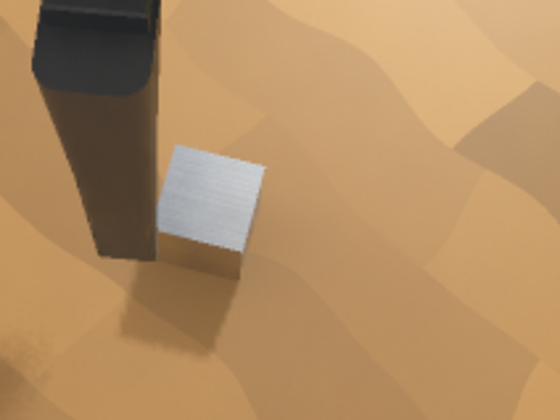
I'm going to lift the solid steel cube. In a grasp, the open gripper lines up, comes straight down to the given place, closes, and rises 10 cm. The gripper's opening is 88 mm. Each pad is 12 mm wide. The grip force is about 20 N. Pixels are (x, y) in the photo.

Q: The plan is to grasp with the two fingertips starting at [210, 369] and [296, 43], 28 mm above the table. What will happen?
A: The fingers miss it, and close on air.
